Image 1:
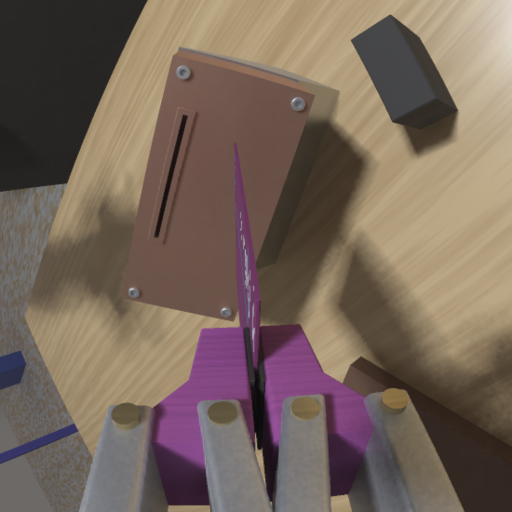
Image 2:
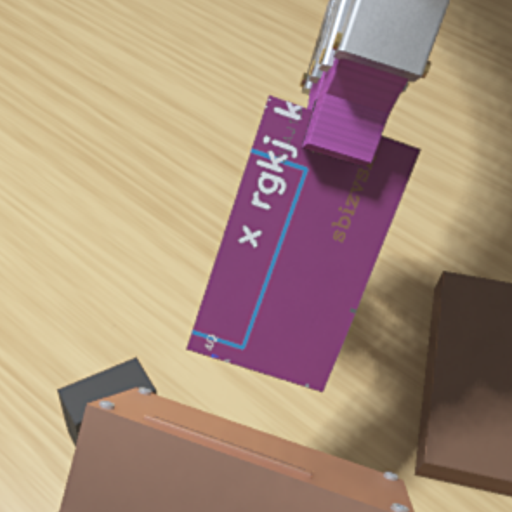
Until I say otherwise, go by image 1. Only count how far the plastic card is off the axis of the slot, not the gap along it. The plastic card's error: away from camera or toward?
Away from the camera.
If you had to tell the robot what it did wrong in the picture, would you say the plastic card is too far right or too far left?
I'd say it's too far right.
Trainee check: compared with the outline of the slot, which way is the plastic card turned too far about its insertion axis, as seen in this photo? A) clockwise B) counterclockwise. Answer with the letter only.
B
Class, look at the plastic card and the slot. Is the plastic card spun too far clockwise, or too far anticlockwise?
anticlockwise
